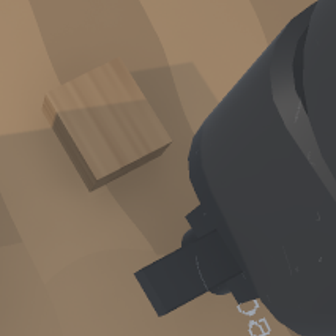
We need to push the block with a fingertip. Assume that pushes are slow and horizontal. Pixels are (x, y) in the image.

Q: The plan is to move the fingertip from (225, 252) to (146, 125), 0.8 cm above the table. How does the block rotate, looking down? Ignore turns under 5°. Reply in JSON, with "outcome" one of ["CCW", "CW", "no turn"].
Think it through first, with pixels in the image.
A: In the image, it goes mostly up.
The center of mass is at (104, 125).
The push's line passes right of the center of mass.
Pushing up, right of the center of mass, turns it counterclockwise.
Answer: {"outcome": "CCW"}
